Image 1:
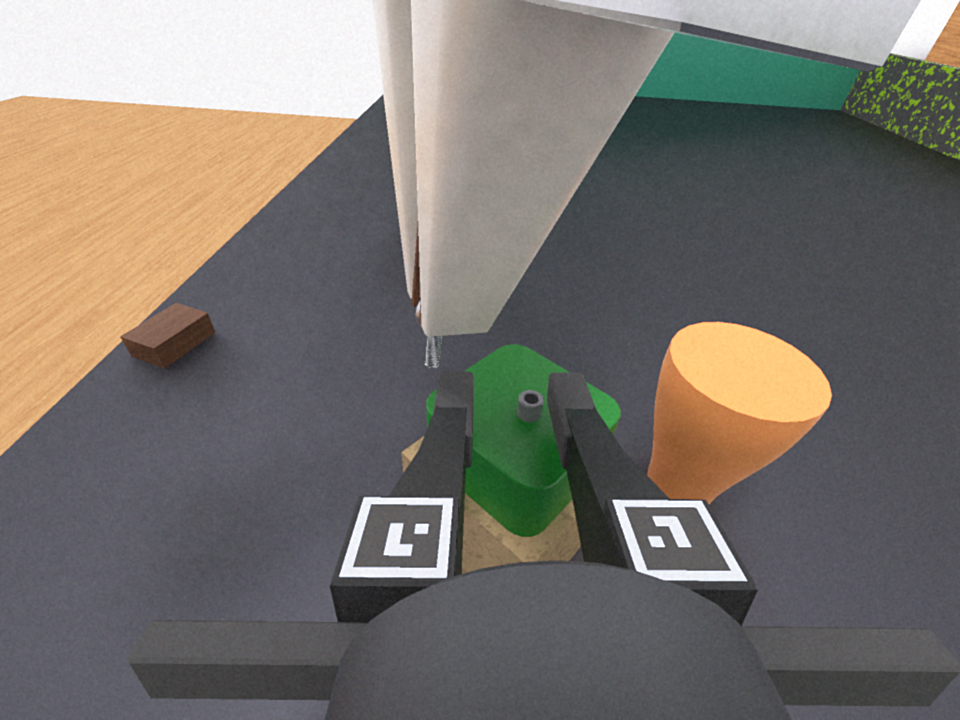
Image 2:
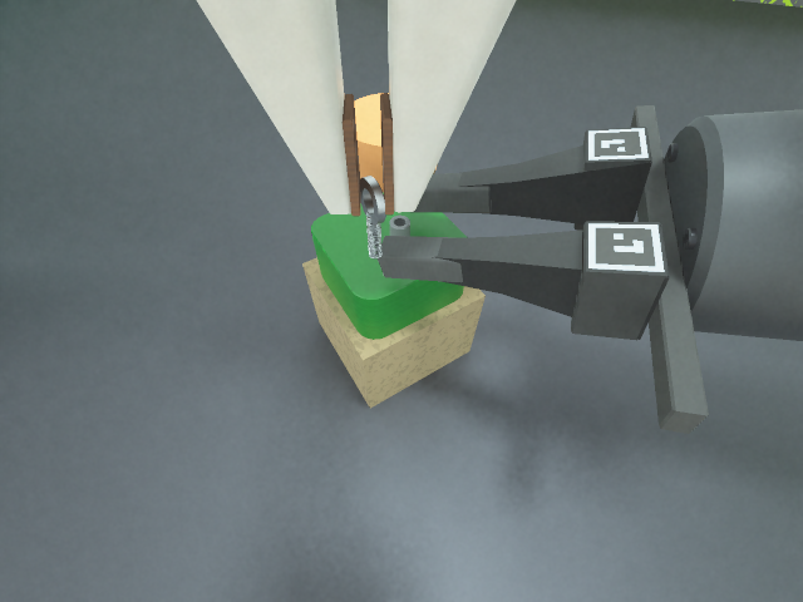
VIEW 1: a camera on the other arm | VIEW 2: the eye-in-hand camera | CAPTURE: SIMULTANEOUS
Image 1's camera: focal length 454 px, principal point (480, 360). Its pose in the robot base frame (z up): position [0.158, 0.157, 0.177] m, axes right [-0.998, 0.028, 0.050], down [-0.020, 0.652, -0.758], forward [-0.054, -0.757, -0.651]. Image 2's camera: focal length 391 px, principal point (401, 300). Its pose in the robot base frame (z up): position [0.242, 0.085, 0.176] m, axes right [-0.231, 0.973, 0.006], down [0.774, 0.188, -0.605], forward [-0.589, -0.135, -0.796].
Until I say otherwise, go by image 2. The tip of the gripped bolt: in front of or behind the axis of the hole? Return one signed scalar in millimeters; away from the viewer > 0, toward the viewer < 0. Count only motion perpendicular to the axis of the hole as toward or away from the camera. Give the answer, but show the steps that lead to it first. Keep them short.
Image 2: lower end at (375, 254), hole at (400, 221)
Image 1: lower end at (432, 364), hole at (531, 398)
Let g be the gap along the axis, d the offset away from image 2's camera, and s the offset to the right in image 2
s ≈ -8.3 mm
In image 2 it looks -9.7 mm out along the axis: 0.75 g + 0.66 d + 0.02 s = -9.7
In image 1 it looks -29.3 mm across the axis (right is positive): 0.87 d + 0.49 s = -29.3
Solving: g = 12.8 mm, d = -29.0 mm
Final answer: -29.0
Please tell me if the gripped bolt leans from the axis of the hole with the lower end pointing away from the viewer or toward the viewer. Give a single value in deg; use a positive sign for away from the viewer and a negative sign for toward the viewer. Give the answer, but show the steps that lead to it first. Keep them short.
Lower end at (375, 254)
20 mm back along its center line: (372, 195)
If it were straight, that would be at (371, 200)
The difference has a component of 4.6 px away from the viewer
At about 2.47 px/mm, that's 4.6 / 2.47 = 1.9 mm
Its top leans asin(1.9 / 20) = 5° that way, so its lower end points toward the viewer
Final answer: -5
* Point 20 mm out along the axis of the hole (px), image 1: (540, 347)
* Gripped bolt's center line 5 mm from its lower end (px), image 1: (433, 350)
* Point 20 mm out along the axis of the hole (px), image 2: (400, 174)
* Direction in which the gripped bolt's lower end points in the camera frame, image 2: [-0.01, 0.68, 0.74]
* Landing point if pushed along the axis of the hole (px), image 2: (377, 282)
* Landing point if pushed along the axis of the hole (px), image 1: (432, 395)
